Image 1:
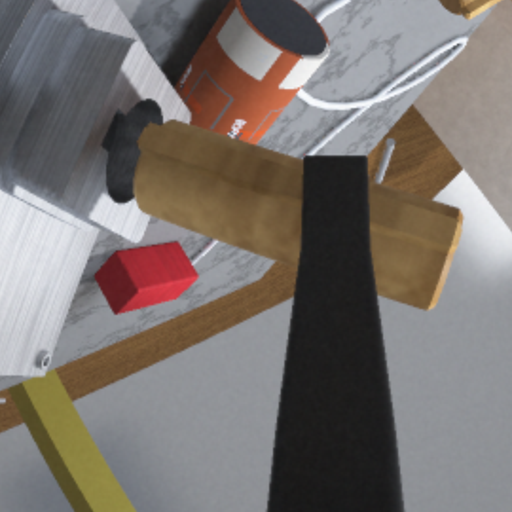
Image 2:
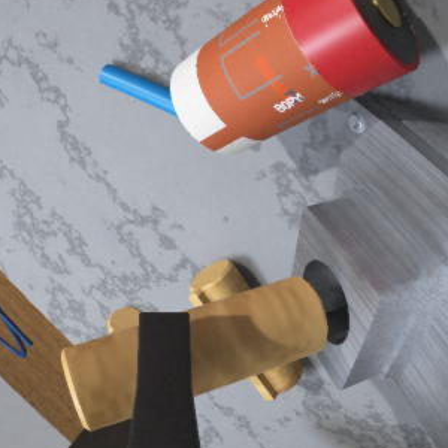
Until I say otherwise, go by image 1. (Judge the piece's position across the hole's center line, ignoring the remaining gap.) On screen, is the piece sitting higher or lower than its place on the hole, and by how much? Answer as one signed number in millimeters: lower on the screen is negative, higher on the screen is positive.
-1 mm

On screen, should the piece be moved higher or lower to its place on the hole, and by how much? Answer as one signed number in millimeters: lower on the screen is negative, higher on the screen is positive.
+1 mm

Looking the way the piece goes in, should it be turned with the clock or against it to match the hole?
Against it

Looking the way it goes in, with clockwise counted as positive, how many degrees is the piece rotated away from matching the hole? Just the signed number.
+11
